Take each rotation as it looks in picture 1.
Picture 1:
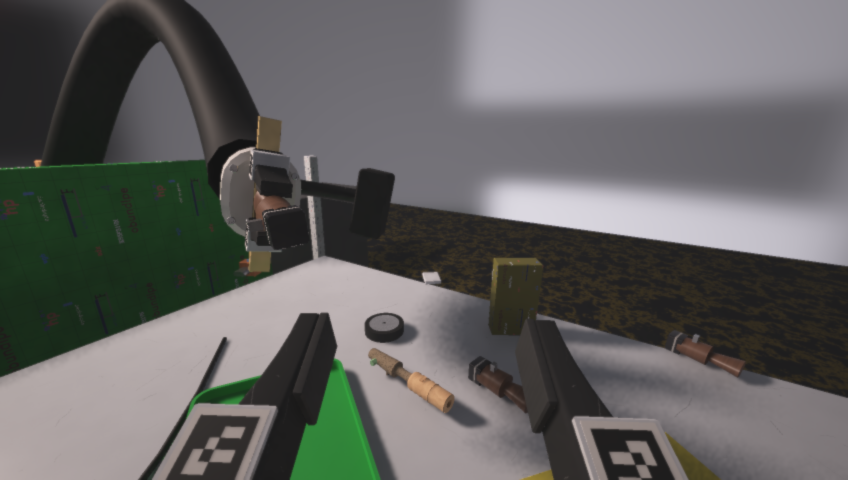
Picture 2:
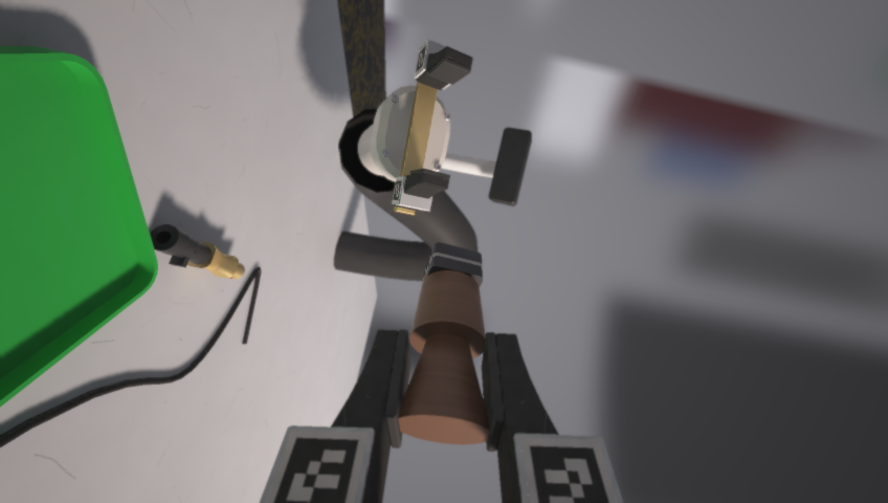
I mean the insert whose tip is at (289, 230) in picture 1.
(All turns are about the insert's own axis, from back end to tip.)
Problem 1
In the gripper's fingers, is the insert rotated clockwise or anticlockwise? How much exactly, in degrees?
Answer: 15° anticlockwise
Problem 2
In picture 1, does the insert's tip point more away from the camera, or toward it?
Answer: Toward
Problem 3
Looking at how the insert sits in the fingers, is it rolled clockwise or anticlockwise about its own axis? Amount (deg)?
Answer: 15° anticlockwise
